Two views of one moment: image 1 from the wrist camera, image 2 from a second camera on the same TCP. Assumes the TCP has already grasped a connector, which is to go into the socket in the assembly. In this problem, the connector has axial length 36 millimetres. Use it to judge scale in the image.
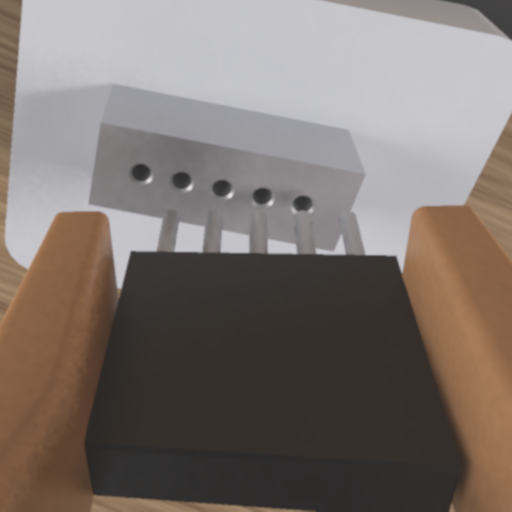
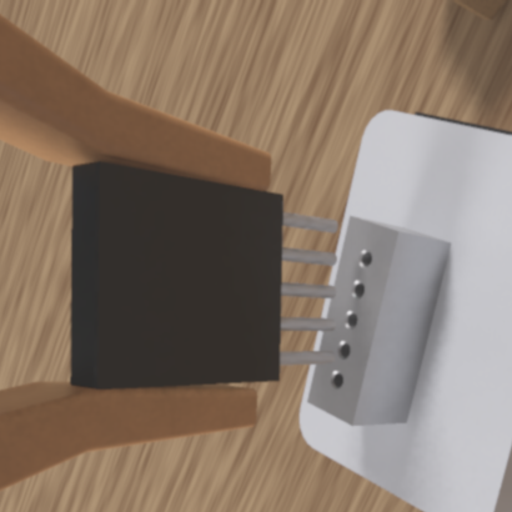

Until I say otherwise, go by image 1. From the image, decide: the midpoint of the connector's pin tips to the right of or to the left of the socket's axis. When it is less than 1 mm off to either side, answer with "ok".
Right
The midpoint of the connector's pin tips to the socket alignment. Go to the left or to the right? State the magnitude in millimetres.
Left, 4.0 mm
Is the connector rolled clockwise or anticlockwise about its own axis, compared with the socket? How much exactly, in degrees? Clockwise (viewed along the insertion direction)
Anticlockwise, 14°
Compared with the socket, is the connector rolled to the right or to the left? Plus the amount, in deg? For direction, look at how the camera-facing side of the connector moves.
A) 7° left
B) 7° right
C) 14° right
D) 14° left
D
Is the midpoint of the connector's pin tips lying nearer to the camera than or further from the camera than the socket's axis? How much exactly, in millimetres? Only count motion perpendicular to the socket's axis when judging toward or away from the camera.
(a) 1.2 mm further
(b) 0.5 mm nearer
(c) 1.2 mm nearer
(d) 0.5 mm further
a
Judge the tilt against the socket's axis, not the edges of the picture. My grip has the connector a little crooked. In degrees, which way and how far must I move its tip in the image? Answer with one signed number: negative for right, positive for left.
3°
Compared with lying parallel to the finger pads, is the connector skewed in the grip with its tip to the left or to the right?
Right
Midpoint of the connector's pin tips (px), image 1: (257, 217)
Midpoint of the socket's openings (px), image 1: (222, 189)
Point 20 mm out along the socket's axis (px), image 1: (224, 294)
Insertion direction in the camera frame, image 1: [0.09, -0.53, 0.84]
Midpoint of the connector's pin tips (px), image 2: (332, 292)
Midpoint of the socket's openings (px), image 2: (351, 320)
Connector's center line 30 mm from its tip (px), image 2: (133, 279)
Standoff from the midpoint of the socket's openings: 4.9 mm
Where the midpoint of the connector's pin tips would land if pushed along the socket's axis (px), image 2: (356, 295)
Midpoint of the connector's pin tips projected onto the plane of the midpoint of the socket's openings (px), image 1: (255, 195)
